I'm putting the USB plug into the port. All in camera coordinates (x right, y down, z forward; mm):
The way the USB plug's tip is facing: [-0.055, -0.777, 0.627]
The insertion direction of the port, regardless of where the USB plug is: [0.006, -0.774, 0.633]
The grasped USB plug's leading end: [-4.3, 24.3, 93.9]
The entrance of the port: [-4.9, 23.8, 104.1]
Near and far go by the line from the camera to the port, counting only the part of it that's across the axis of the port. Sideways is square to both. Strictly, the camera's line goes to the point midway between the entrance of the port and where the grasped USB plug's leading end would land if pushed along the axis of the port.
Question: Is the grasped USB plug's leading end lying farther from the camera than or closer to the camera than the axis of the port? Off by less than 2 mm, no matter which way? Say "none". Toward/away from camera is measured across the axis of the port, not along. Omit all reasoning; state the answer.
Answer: closer

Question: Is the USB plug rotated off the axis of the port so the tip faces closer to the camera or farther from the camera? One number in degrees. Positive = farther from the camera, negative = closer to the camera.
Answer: -0.2

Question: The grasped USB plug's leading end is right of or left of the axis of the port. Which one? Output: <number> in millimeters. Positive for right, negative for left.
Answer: 0.2

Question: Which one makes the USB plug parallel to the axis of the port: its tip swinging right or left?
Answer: right
